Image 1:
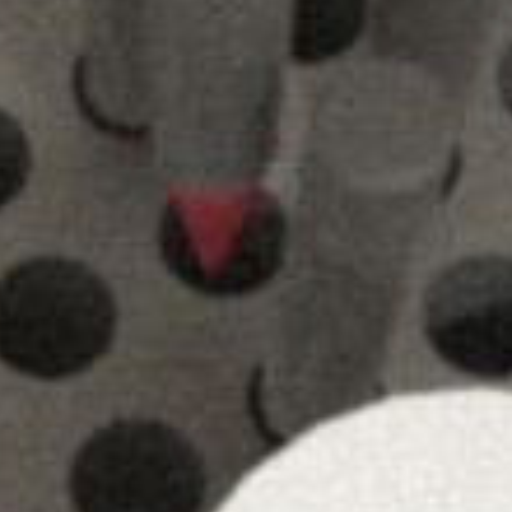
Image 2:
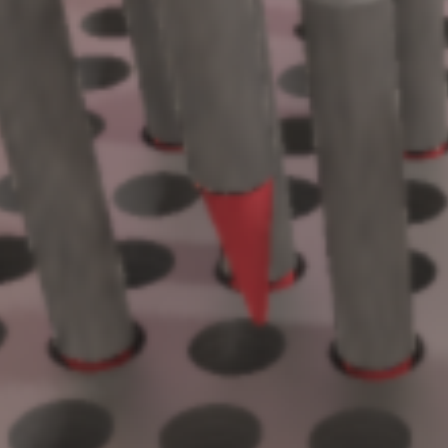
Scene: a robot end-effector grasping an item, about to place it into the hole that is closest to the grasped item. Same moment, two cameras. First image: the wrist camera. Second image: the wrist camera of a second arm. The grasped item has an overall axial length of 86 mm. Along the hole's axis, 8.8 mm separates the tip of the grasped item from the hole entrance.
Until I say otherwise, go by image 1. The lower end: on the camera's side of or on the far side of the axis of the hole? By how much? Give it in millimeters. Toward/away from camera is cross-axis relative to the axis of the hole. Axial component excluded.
Camera's side, 7.2 mm
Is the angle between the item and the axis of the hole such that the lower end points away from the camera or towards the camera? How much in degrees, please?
0 degrees
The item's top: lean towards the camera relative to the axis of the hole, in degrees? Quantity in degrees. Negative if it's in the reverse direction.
0
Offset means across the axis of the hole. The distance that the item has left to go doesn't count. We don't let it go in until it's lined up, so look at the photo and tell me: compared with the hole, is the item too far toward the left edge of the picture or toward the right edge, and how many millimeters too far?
Toward the left edge, 1.1 mm
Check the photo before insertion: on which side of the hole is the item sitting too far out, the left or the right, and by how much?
The left, 1.1 mm
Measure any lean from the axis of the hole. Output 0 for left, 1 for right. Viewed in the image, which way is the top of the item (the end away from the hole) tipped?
0
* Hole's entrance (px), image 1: (224, 236)
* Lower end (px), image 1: (211, 259)
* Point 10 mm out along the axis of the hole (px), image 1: (228, 194)
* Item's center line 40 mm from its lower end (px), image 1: (217, 59)
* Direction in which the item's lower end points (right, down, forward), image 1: [0.04, 0.26, 0.97]
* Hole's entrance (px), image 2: (237, 346)
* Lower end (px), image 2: (260, 319)
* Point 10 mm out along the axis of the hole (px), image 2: (228, 293)
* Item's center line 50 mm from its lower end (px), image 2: (204, 7)
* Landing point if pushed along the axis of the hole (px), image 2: (267, 366)
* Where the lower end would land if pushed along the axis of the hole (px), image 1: (208, 294)
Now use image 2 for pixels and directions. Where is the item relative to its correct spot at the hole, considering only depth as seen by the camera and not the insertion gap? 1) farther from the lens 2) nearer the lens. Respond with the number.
2
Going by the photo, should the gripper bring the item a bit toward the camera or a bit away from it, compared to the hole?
A bit away from the camera, 6.1 mm.
